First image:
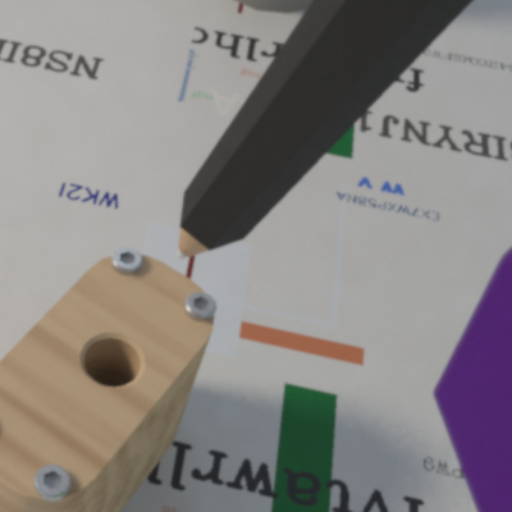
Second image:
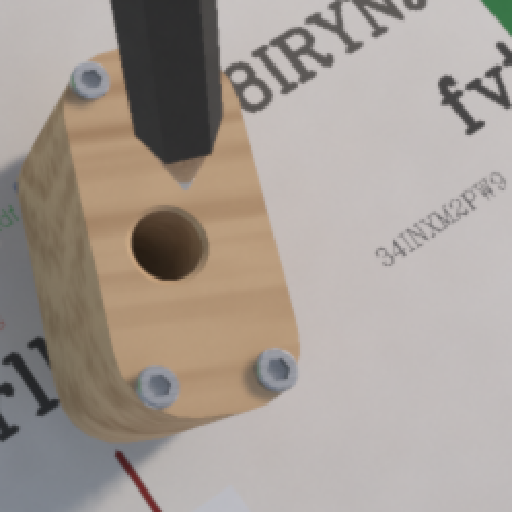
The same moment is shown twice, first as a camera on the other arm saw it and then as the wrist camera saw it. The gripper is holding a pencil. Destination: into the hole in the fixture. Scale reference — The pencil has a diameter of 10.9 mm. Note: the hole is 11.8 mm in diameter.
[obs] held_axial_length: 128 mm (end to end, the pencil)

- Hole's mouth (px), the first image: [112, 359]
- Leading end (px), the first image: [181, 256]
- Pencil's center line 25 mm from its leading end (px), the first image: [228, 196]
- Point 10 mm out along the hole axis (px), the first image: [117, 333]
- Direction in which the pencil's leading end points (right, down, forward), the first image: [-0.12, 0.27, 0.96]
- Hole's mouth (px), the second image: [167, 244]
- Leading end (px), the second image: [185, 186]
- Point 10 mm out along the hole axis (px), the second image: [184, 230]
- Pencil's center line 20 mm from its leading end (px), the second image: [177, 118]
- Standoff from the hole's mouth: 41.1 mm
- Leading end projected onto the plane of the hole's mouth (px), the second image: [116, 252]
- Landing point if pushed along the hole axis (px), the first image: [147, 382]
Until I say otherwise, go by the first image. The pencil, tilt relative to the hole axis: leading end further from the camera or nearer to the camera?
Further
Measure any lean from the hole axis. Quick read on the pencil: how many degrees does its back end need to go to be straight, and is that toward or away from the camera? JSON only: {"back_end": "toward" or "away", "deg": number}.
{"back_end": "away", "deg": 17.7}
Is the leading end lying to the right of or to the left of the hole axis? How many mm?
7.9 mm right
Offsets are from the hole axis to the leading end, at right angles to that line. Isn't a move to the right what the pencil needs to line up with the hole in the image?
No
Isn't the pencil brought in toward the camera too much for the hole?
Yes
